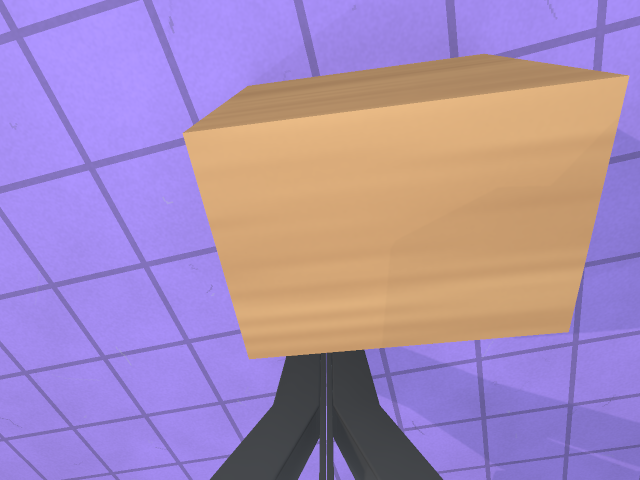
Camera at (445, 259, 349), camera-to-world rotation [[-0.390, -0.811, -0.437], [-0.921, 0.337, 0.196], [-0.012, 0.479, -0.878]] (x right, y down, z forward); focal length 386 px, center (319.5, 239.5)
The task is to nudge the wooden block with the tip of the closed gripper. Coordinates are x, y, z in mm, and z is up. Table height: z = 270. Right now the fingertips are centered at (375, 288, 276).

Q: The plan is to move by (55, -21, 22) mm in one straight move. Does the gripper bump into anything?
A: Yes.
